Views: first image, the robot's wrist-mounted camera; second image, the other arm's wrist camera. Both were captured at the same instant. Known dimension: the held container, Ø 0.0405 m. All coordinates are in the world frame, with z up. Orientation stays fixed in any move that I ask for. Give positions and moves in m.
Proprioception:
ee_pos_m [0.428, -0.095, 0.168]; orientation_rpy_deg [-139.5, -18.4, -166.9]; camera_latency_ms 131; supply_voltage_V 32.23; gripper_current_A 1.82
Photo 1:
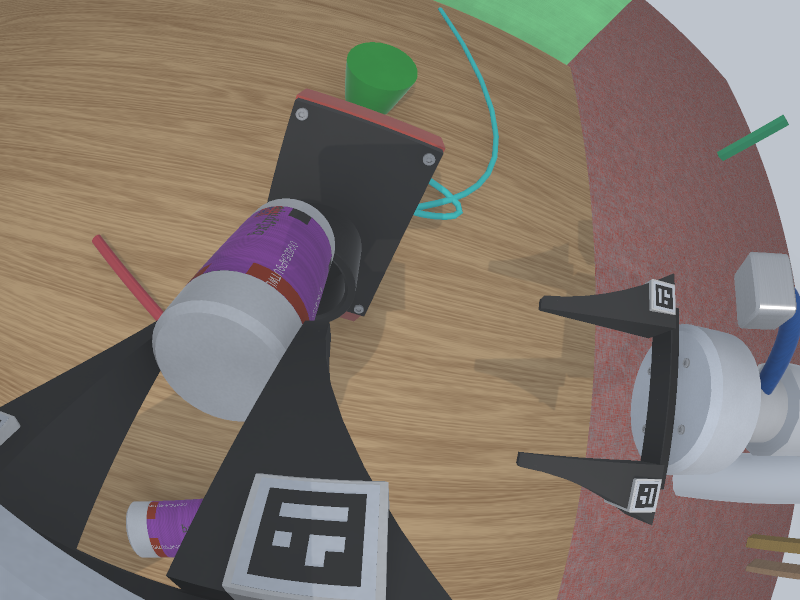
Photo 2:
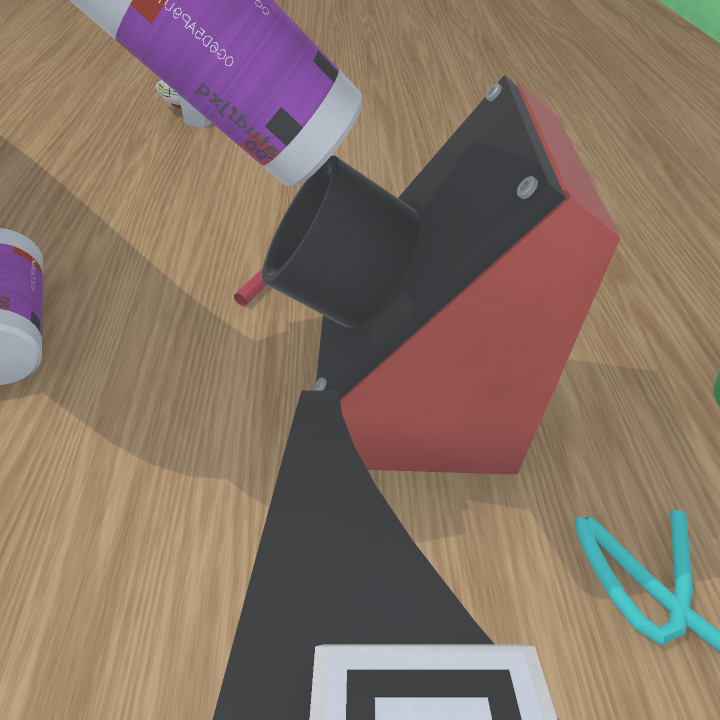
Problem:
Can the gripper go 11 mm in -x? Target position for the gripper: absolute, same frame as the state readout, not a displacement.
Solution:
[0.417, -0.095, 0.168]
